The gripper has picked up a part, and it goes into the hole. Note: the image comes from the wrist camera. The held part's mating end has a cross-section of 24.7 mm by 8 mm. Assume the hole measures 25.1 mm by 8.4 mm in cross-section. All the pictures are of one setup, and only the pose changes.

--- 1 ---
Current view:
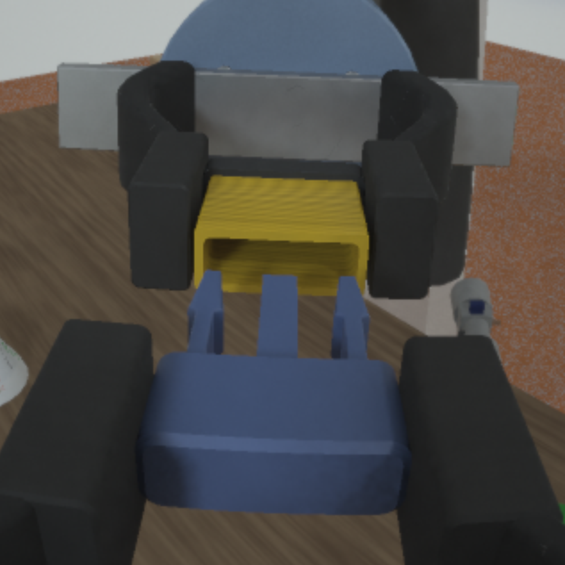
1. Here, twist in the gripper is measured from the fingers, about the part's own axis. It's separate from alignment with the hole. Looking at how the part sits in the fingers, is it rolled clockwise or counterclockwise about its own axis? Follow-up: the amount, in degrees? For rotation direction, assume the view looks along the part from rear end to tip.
0.0 degrees
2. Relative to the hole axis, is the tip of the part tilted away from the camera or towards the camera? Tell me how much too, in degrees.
0.0 degrees
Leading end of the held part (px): (279, 297)
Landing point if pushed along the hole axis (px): (280, 263)

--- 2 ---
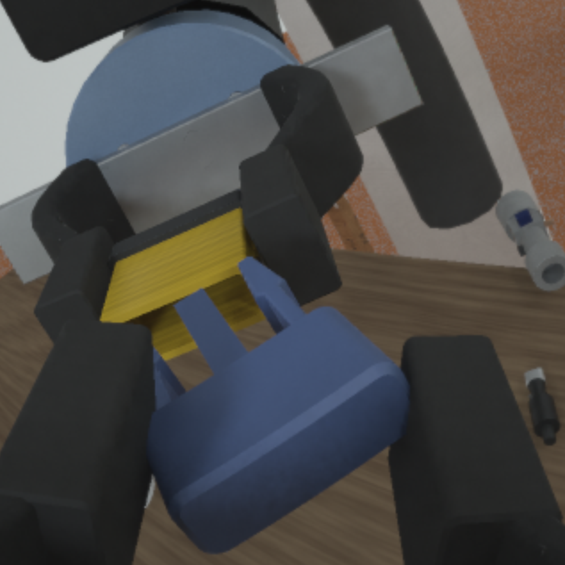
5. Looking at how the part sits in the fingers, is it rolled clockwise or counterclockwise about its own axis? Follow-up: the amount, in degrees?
29.9 degrees counterclockwise
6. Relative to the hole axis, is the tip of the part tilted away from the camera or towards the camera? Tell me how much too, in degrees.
5.6 degrees away
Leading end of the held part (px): (200, 315)
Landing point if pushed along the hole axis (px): (201, 278)

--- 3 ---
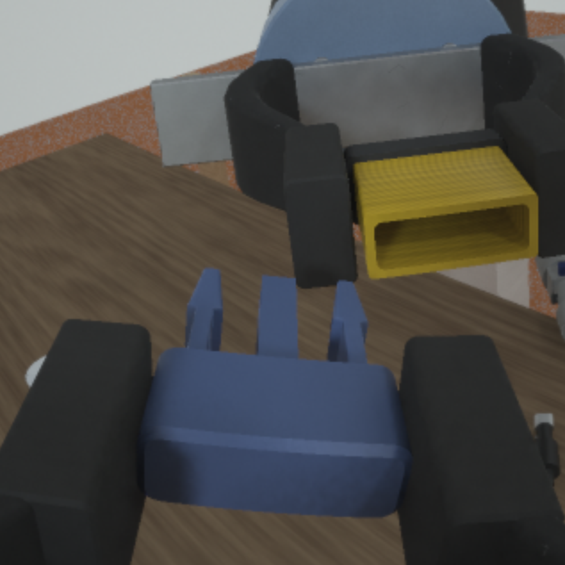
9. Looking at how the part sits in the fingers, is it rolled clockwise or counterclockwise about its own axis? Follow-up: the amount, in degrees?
3.8 degrees clockwise
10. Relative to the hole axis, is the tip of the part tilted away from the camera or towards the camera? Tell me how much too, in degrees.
0.4 degrees away
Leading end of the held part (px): (276, 298)
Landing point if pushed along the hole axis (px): (277, 272)

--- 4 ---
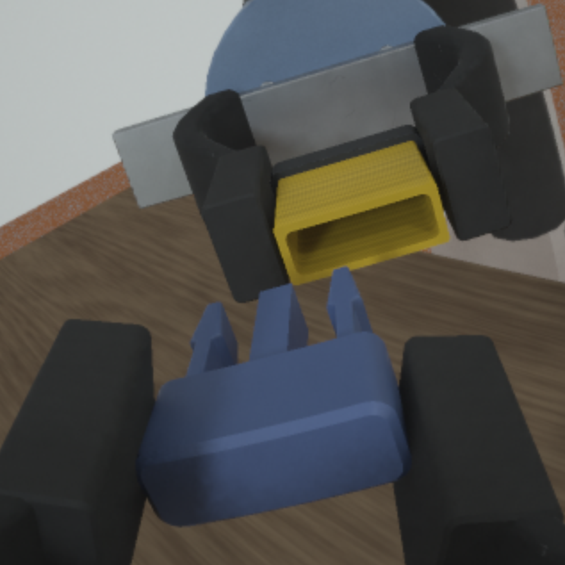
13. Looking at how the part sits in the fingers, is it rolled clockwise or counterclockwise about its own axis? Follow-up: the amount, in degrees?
20.3 degrees counterclockwise
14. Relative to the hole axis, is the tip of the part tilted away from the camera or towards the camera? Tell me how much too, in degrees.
3.2 degrees away
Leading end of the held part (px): (284, 309)
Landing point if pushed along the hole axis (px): (286, 263)

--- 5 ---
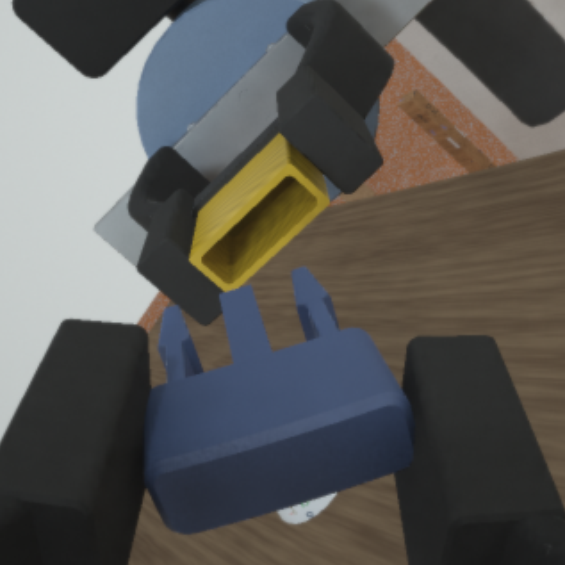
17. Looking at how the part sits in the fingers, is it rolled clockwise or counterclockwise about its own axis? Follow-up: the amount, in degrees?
17.3 degrees counterclockwise
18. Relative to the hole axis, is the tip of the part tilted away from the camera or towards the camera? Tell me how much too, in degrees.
3.9 degrees away
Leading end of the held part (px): (241, 310)
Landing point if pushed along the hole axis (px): (245, 223)

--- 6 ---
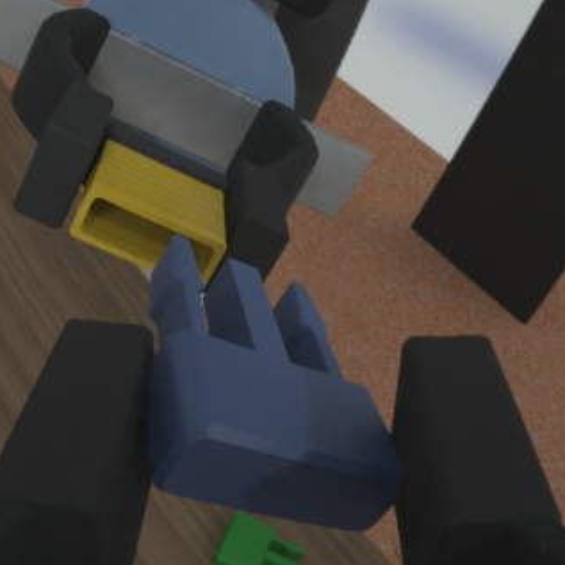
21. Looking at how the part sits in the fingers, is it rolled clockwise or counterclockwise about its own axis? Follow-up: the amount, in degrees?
29.2 degrees clockwise
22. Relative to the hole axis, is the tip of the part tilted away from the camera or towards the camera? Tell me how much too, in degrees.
2.7 degrees towards
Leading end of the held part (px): (229, 282)
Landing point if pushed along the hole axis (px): (224, 194)

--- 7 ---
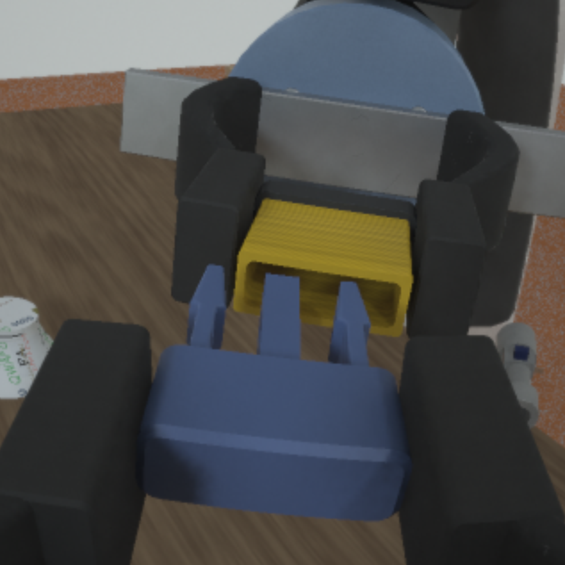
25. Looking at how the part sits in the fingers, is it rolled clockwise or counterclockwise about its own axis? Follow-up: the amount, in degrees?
5.4 degrees clockwise
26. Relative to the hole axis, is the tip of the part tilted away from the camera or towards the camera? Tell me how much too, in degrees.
0.4 degrees towards
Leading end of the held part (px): (279, 297)
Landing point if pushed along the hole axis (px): (287, 271)

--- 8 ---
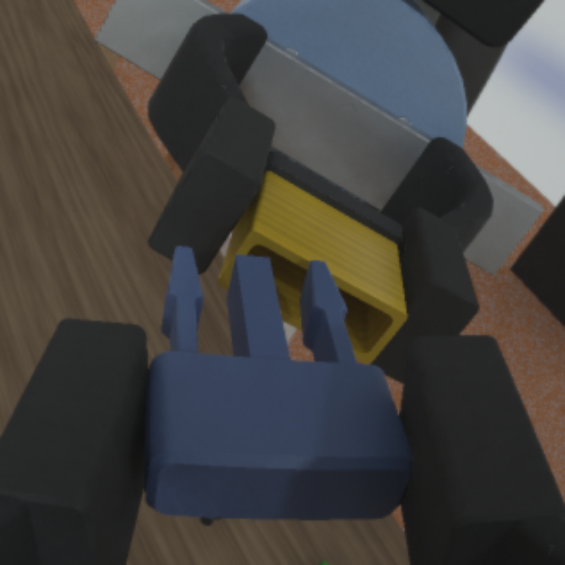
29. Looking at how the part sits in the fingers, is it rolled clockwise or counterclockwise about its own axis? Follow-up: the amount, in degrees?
9.7 degrees clockwise
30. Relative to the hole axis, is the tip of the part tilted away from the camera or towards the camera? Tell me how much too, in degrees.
5.6 degrees towards
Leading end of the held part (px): (247, 276)
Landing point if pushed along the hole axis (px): (249, 265)
